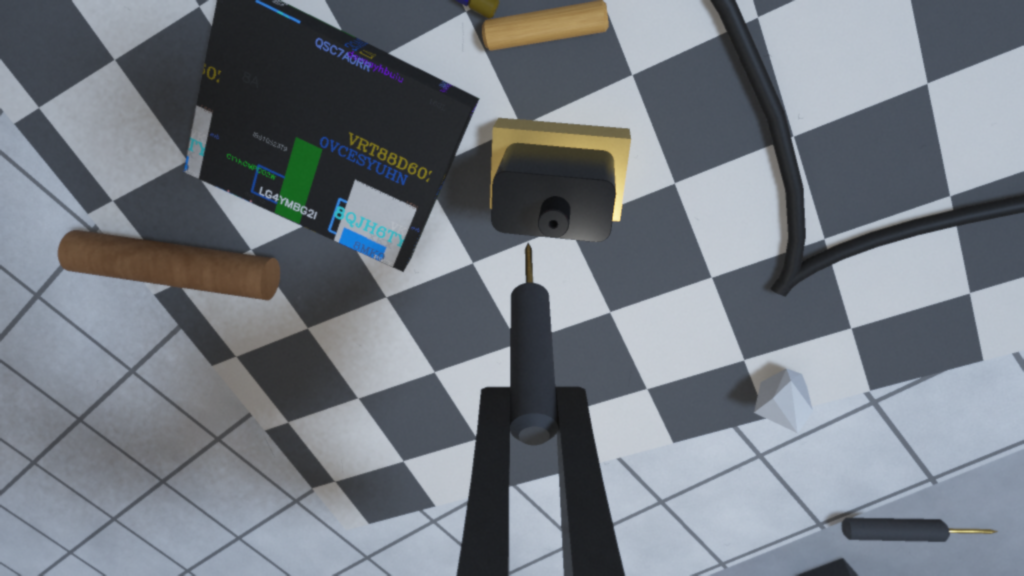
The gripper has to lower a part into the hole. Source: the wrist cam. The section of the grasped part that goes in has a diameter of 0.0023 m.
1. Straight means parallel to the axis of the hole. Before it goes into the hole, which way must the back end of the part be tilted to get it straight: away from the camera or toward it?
The back end must be tilted 10° toward the camera.

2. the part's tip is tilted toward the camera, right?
yes

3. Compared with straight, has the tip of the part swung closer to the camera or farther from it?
closer

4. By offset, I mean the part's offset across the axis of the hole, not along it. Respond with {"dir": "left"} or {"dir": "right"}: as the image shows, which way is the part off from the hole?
{"dir": "left"}

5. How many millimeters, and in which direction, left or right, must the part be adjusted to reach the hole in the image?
6.7 mm, right

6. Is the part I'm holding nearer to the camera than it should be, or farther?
It's farther than it should be.

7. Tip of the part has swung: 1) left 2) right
1
